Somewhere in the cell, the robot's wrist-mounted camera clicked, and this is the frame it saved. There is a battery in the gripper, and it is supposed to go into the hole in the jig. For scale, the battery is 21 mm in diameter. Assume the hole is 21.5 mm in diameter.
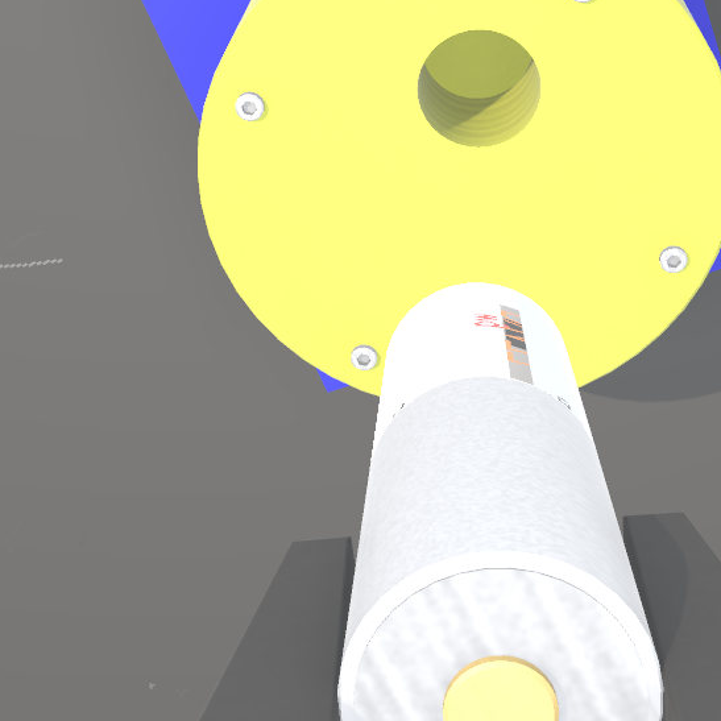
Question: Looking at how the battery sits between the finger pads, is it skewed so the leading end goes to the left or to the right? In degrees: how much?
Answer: 0°
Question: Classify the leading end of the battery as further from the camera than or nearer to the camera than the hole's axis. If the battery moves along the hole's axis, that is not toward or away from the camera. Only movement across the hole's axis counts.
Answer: further
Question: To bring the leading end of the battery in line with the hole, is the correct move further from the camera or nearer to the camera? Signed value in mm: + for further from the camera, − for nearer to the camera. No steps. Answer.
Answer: -2.3
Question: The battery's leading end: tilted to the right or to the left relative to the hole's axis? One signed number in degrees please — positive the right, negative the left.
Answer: -1
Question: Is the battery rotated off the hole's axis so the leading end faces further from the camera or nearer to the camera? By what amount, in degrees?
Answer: 13° further
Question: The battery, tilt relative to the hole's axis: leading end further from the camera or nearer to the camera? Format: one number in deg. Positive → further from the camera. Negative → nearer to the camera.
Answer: 13
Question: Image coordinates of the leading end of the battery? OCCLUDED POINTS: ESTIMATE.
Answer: (476, 370)
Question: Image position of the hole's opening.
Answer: (479, 89)
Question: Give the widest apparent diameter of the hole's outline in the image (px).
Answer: 124
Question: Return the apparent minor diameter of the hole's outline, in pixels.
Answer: 117
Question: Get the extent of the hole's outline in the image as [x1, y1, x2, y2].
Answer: [417, 29, 540, 147]
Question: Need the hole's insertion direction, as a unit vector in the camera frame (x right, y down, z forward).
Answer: [0.03, -0.43, 0.90]
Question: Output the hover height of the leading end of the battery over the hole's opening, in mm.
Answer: 90.8
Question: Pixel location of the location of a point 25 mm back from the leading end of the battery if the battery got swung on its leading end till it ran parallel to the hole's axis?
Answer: (479, 502)
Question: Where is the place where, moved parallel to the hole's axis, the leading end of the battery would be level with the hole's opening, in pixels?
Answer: (470, 102)
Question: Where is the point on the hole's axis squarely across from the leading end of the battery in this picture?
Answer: (489, 352)
